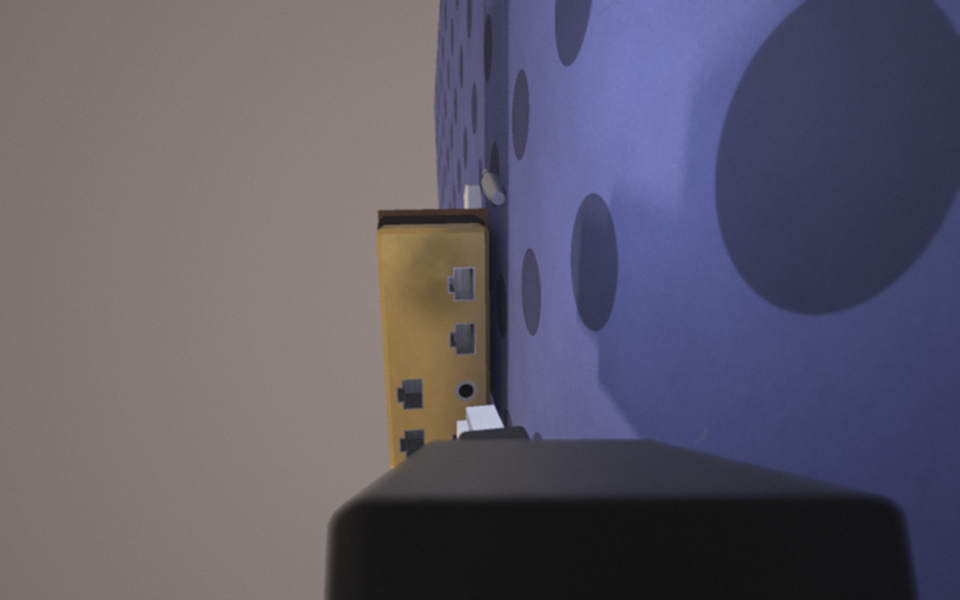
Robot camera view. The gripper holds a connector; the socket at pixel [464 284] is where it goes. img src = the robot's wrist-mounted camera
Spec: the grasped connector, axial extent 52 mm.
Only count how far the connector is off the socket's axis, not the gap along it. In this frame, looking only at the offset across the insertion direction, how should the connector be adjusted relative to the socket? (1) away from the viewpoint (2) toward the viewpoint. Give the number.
2
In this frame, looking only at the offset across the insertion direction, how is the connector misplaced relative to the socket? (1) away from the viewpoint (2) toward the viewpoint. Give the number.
1
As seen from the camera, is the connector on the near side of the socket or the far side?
far
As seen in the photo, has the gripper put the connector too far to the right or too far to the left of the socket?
It has put it too far to the left.
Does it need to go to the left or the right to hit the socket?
right
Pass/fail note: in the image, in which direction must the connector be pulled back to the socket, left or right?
Right
